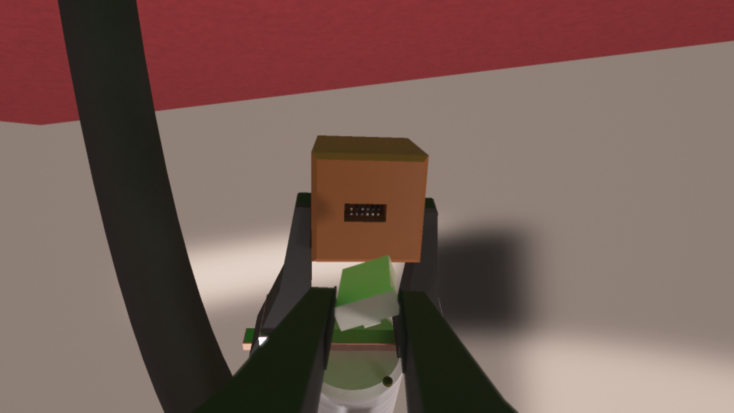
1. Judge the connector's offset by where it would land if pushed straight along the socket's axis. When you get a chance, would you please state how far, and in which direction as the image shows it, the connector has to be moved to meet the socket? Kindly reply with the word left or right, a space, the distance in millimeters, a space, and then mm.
right 2.2 mm
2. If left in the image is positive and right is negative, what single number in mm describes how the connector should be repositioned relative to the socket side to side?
-2.2 mm
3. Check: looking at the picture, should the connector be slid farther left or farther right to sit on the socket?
Farther right
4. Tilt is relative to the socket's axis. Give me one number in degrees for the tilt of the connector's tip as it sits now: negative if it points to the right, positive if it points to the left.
-5°
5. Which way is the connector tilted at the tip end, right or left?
Right
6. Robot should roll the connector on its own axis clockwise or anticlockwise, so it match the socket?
clockwise
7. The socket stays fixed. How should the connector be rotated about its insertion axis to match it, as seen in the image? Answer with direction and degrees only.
clockwise 21 degrees
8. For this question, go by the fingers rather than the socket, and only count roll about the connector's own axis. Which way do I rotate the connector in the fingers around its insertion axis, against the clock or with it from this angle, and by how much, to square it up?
With the clock, 21°
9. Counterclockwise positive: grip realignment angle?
-21°
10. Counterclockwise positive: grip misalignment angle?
+21°
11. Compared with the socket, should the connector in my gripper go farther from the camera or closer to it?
It should go closer to the camera.
